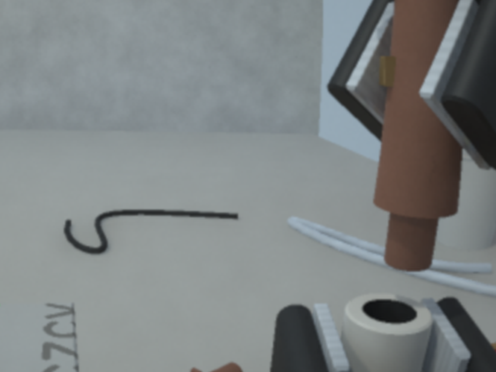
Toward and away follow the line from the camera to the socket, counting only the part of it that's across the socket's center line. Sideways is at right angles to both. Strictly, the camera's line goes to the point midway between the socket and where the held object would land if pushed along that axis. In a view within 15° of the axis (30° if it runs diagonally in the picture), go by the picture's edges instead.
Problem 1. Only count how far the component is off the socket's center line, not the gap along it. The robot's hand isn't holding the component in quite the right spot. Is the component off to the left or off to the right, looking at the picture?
It's off to the right.
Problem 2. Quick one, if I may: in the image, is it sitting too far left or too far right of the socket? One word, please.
right
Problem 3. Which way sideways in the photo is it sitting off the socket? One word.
right
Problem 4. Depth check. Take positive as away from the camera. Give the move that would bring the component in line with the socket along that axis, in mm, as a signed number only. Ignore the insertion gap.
-4
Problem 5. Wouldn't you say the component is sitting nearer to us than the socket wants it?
No
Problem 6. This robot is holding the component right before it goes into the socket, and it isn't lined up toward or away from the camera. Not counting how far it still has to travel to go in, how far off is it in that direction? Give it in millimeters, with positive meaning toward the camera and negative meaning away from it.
-4 mm
